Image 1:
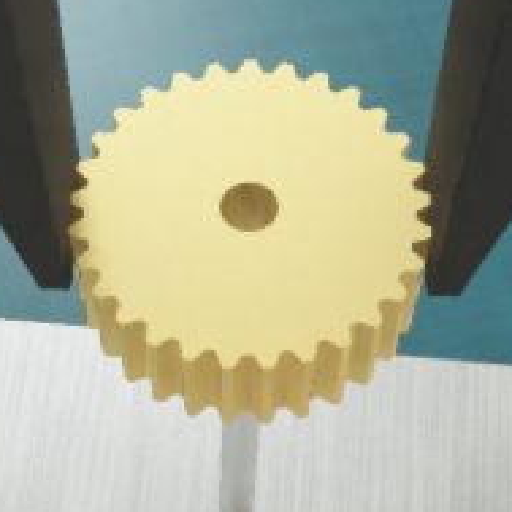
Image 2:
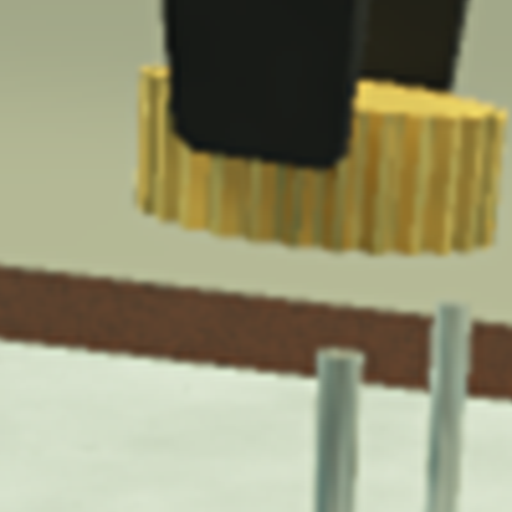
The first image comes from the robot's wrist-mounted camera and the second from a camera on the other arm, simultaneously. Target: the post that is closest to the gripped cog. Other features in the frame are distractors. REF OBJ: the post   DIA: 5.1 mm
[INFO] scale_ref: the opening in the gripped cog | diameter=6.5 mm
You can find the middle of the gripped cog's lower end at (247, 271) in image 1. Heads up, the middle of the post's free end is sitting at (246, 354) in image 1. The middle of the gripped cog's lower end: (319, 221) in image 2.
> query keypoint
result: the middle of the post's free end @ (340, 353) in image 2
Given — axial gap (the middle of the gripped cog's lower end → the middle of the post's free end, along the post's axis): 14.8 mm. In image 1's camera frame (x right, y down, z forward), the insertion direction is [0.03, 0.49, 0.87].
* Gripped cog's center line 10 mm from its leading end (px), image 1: (248, 227)
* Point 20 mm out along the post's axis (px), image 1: (252, 269)
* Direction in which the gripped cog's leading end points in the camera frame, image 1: [0.05, 0.46, 0.89]
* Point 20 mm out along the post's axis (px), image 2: (347, 176)
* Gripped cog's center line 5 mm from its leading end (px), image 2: (321, 176)
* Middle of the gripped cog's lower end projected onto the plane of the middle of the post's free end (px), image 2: (314, 351)
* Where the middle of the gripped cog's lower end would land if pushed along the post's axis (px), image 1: (243, 333)
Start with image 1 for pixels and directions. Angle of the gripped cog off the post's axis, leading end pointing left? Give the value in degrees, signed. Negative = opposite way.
-1
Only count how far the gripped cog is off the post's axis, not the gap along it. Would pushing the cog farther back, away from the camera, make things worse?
Yes
